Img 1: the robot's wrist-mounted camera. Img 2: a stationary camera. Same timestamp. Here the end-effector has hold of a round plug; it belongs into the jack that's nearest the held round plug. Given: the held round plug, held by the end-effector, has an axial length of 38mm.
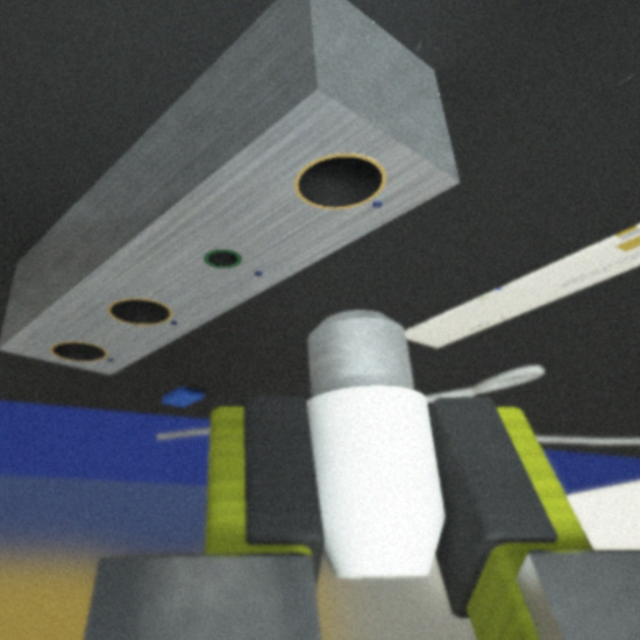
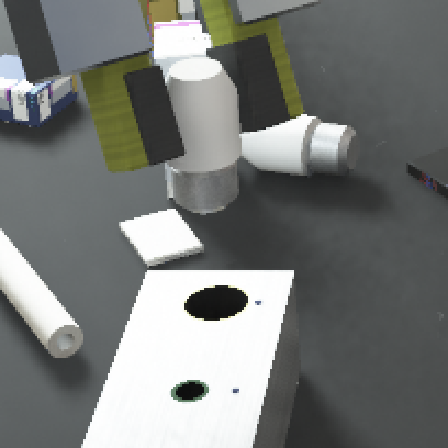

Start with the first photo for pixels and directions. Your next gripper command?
It's lined up and straight, so guide it straight in.

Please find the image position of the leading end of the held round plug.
x=354, y=324

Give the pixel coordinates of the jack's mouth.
x=340, y=183

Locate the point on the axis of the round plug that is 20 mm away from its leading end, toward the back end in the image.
x=367, y=444

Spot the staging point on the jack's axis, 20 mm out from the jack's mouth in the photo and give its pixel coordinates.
x=349, y=272

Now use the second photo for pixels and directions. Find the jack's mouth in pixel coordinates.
x=216, y=302

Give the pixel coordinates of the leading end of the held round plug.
x=207, y=202

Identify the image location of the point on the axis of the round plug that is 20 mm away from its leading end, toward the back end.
x=201, y=132

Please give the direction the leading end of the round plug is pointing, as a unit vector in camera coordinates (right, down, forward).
[0.00, 0.91, 0.41]

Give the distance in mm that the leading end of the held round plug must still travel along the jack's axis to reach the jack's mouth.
30 mm

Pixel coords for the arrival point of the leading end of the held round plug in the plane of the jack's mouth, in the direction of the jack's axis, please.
x=216, y=302

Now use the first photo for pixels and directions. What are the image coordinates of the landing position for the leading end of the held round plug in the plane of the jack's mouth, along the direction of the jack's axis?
x=340, y=182
